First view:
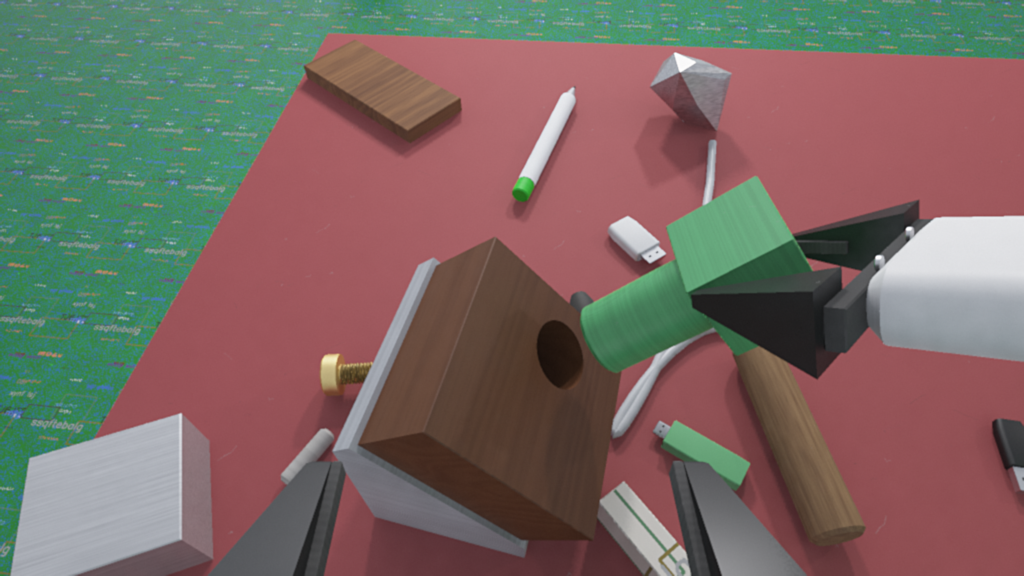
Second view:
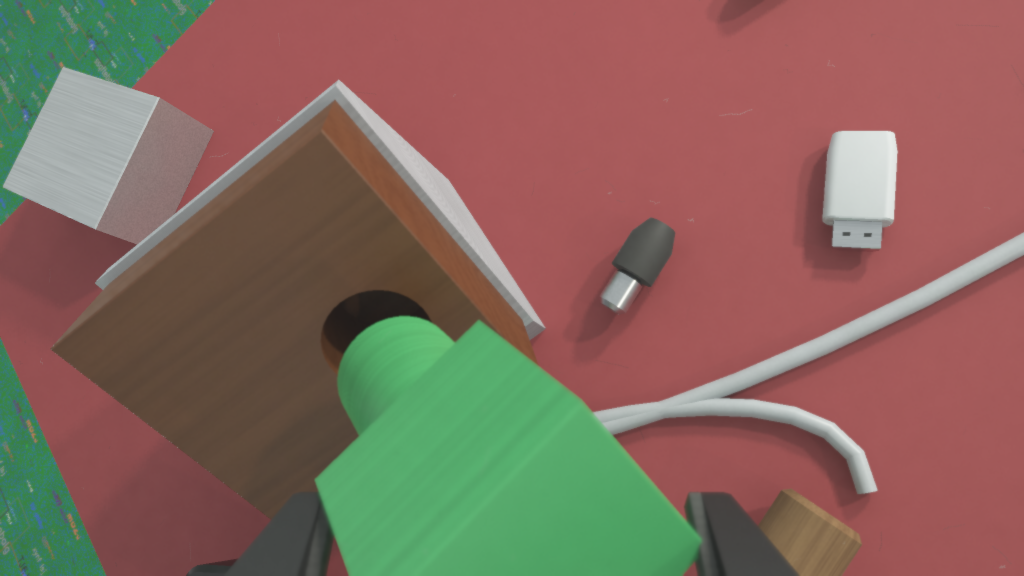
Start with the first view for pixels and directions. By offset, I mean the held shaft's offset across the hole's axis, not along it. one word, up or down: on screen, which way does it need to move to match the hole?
down
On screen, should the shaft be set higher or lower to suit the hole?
lower
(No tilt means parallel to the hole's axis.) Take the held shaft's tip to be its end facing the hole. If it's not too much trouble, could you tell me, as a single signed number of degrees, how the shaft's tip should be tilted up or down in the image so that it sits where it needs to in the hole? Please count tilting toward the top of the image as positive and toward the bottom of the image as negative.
+11°
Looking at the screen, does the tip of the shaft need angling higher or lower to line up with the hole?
Higher
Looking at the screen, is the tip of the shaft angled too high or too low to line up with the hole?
Too low
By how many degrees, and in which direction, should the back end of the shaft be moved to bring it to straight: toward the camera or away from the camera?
15°, toward the camera
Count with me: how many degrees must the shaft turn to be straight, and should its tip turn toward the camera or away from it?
15 degrees, away from the camera.
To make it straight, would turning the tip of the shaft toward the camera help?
No
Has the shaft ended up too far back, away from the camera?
Yes
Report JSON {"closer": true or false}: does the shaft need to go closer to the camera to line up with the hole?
{"closer": true}
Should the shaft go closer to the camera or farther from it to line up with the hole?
Closer
